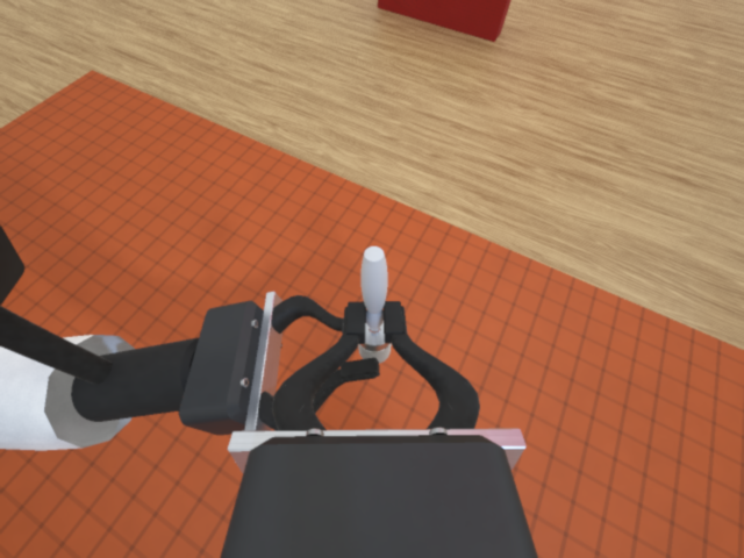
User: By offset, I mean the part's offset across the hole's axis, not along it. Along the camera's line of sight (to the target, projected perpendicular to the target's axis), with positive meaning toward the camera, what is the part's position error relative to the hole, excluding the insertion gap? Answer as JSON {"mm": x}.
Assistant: {"mm": 1}
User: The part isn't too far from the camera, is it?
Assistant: No, it isn't.
